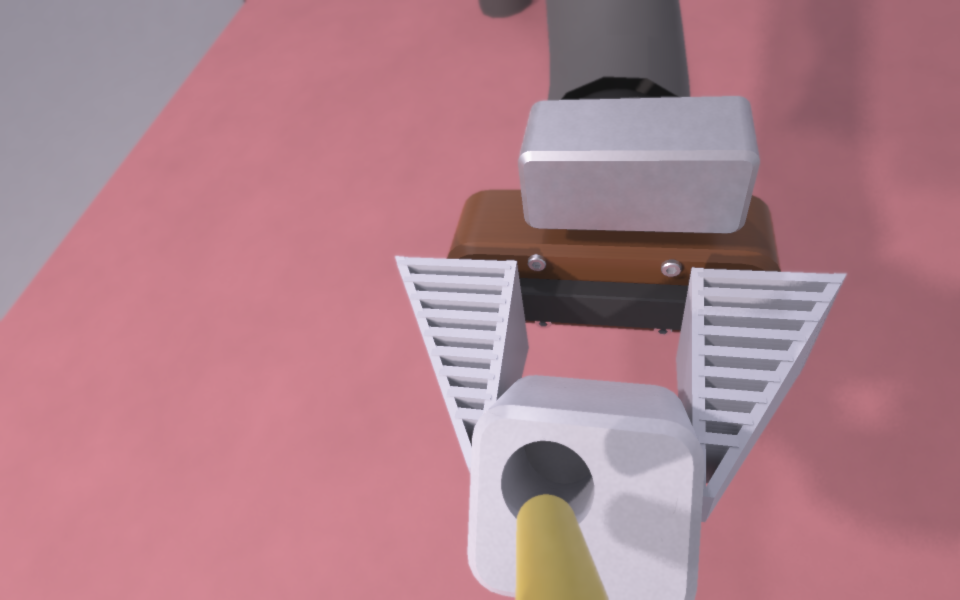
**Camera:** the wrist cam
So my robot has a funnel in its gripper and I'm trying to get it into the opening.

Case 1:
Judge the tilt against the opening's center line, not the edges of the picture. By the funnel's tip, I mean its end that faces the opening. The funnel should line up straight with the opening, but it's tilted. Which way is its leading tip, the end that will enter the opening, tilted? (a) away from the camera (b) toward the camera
a
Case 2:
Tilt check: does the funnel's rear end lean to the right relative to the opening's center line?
yes
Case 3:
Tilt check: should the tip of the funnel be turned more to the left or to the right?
right
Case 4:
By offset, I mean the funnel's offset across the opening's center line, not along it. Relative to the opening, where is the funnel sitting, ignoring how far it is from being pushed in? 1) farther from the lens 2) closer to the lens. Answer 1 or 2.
2
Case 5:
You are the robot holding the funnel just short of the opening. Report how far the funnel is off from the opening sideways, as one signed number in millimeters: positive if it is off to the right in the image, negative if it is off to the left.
+1.9 mm
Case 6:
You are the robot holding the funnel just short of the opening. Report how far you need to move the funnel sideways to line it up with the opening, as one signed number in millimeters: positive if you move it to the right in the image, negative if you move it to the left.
-1.9 mm
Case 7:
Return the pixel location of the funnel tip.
[546, 524]
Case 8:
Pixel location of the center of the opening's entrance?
[546, 487]
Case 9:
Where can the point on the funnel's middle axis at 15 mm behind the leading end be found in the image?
[555, 571]
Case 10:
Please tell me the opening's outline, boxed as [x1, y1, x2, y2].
[501, 440, 594, 533]
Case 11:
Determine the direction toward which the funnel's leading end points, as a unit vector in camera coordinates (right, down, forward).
[0.03, -0.03, 1.00]
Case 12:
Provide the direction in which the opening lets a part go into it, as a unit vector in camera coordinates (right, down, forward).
[0.24, -0.04, 0.97]
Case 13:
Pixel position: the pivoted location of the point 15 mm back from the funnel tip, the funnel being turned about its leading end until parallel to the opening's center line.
[531, 571]
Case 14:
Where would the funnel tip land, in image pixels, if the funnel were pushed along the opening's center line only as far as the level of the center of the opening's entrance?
[557, 487]
